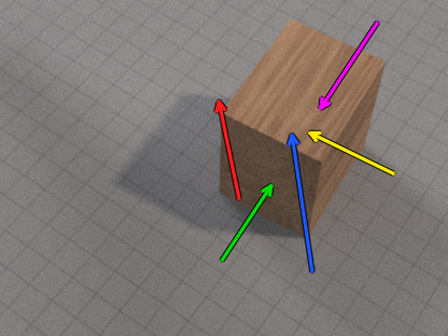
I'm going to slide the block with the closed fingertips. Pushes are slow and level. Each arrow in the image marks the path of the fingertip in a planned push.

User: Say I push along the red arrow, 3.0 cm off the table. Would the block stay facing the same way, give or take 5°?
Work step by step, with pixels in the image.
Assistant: The push goes from (239, 198) to (219, 101).
In the image, it goes mostly up.
The center of mass is at (299, 129). Projected to the push's height, it's at (301, 116).
The push's line passes left of the center of mass.
Pushing up, left of the center of mass, turns it clockwise.
Answer: No
